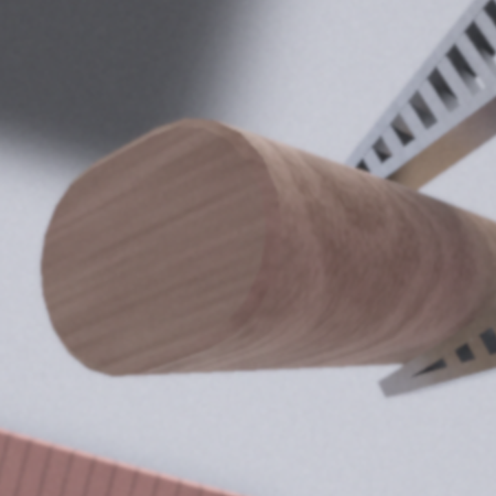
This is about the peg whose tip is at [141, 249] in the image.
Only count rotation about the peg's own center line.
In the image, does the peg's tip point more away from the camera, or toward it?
Toward

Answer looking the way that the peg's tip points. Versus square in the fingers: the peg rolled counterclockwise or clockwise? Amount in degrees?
Counterclockwise, 15 deg

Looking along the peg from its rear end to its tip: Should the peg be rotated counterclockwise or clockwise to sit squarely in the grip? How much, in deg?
Clockwise, 15 deg

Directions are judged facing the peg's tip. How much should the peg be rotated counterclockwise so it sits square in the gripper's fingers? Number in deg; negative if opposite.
15

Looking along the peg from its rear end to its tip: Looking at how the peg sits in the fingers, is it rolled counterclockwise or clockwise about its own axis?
Counterclockwise
